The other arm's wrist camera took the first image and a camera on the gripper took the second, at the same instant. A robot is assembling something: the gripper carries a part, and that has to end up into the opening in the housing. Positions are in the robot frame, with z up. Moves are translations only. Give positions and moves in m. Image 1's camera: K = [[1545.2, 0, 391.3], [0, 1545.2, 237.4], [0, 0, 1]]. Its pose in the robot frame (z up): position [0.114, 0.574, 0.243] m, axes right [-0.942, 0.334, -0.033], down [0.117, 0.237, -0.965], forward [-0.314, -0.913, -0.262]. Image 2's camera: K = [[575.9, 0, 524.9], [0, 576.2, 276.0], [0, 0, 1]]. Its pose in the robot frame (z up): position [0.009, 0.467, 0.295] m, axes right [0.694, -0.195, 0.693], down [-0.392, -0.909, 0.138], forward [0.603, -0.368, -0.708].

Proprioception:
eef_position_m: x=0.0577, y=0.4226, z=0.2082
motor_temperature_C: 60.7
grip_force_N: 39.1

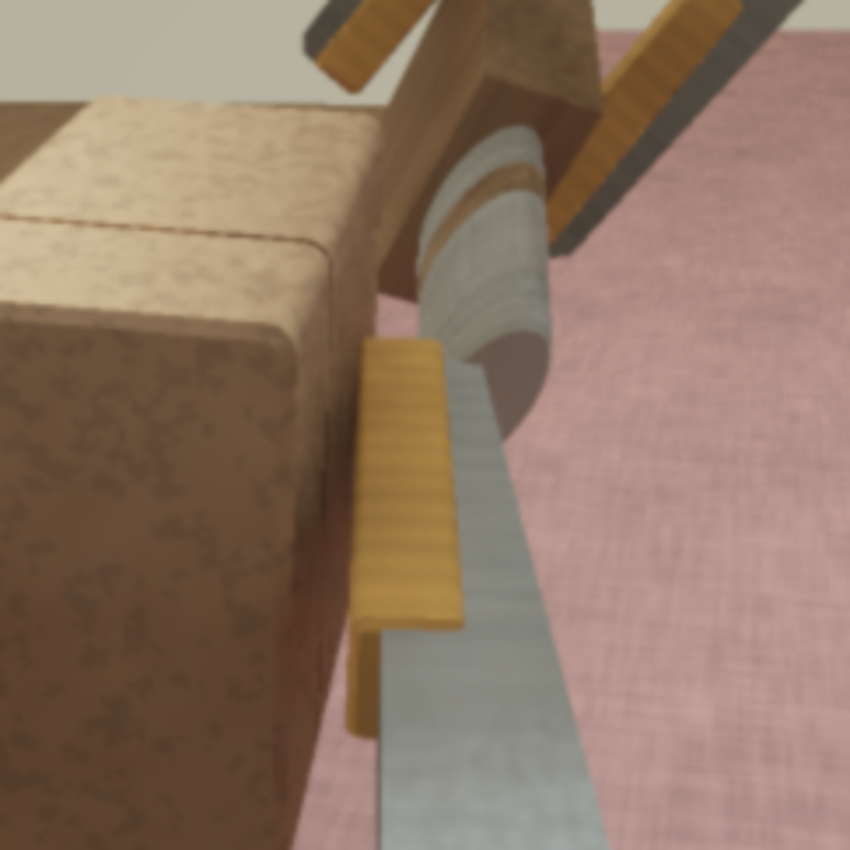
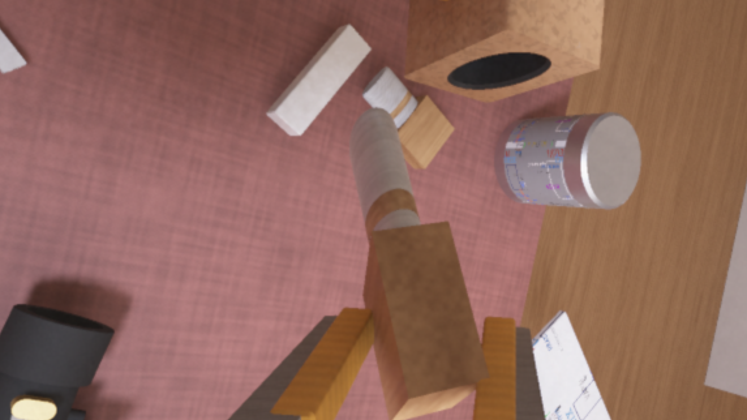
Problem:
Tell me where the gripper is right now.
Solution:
x=0.0577, y=0.4226, z=0.2082
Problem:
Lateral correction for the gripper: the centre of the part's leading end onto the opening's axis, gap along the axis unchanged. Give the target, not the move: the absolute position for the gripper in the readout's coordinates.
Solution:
x=0.0744, y=0.4158, z=0.2220
